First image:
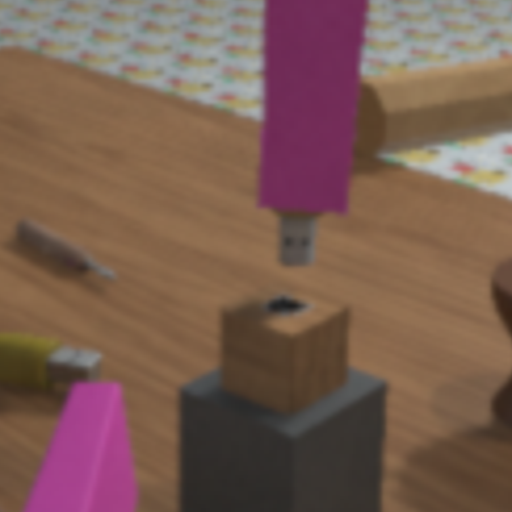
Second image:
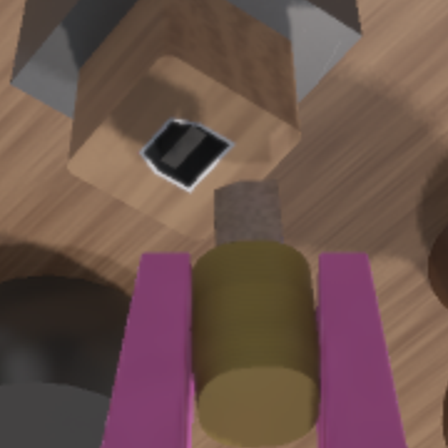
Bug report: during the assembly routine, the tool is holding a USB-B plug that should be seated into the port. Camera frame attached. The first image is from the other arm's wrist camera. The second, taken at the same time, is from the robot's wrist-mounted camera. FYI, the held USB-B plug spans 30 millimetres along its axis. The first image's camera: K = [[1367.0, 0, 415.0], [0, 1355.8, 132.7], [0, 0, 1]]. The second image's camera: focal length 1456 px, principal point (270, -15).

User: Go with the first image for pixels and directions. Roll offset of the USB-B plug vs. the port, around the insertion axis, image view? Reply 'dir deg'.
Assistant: ccw 37.4
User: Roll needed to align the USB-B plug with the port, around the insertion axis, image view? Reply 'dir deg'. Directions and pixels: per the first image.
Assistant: cw 37.4
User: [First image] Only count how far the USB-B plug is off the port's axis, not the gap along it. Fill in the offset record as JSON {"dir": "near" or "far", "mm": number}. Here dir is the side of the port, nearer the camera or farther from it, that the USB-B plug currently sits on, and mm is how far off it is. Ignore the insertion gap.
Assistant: {"dir": "far", "mm": 7.1}
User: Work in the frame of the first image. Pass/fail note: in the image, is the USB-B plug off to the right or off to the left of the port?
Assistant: Off to the right
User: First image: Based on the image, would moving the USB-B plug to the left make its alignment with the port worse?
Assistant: No
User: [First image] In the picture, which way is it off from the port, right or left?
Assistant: right
